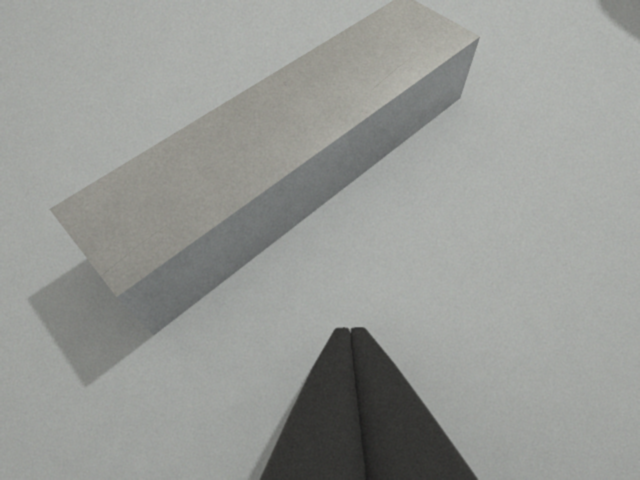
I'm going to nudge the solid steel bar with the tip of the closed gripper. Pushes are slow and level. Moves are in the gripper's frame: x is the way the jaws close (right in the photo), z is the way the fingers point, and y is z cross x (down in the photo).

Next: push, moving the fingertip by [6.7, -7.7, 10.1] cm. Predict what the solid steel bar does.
It slides along with almost no turn.

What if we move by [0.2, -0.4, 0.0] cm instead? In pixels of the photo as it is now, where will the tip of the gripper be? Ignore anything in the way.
[357, 326]
